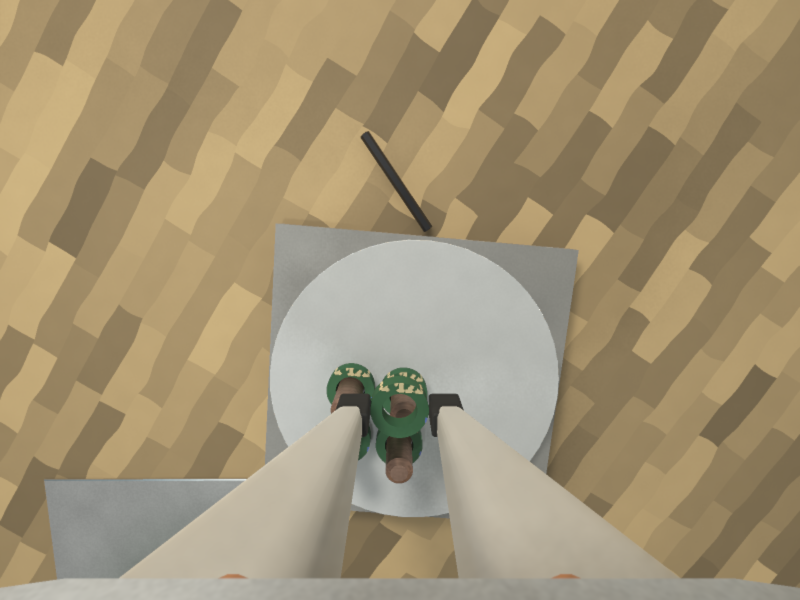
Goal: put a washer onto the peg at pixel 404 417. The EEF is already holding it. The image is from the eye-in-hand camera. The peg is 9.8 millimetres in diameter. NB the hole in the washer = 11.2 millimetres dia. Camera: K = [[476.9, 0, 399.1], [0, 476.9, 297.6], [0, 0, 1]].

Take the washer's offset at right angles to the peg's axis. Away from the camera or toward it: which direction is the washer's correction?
Away from the camera.
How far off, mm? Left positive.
2 mm
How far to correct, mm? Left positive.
-2 mm
